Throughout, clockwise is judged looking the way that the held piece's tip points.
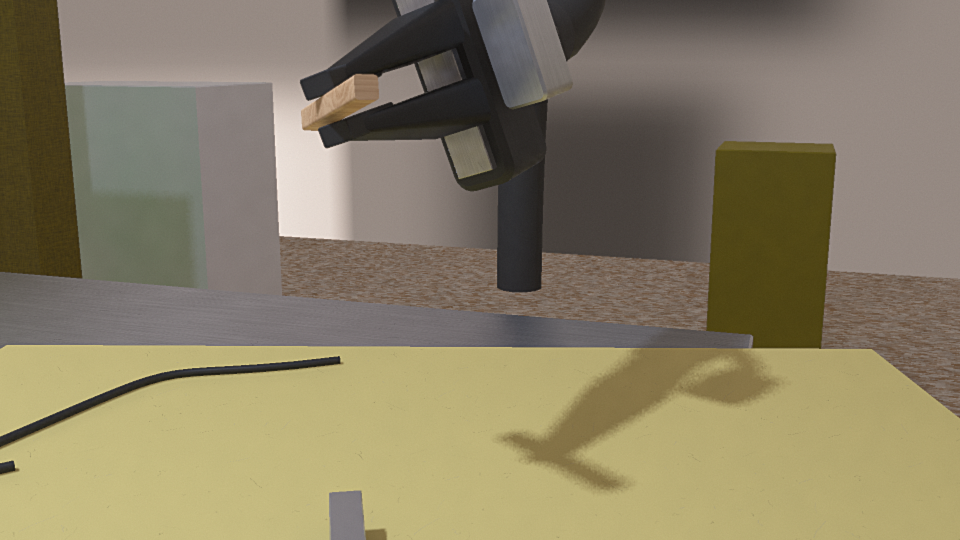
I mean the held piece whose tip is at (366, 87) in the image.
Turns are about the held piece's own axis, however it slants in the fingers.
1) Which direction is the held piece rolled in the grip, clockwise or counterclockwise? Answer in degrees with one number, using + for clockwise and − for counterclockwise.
-19
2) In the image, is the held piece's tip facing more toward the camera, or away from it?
Toward
